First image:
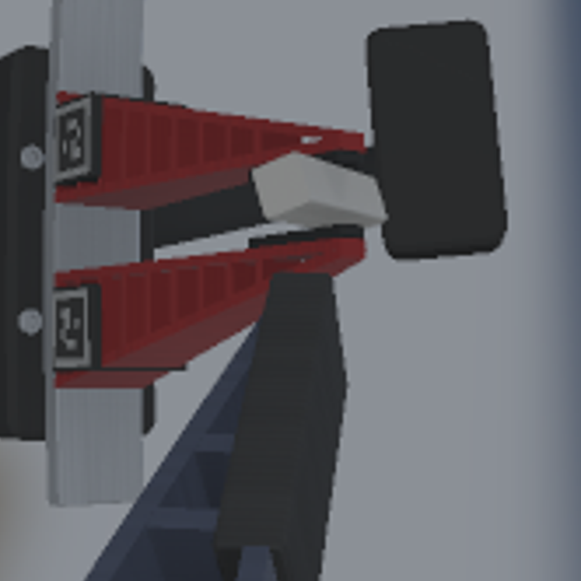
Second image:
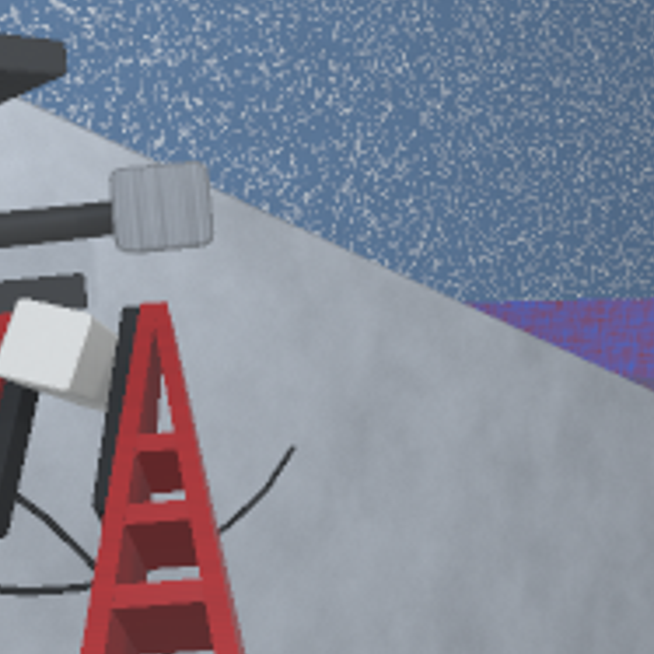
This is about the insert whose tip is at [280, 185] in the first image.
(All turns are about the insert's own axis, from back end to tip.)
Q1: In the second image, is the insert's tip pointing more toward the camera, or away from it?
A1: away
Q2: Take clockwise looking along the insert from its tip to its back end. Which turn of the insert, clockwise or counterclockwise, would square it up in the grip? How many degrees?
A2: 17° clockwise
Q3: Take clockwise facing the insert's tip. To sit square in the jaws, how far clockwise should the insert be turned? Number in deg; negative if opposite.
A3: +17
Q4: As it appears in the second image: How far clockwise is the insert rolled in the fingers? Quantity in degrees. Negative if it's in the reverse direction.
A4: +17
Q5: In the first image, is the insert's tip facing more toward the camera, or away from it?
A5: toward
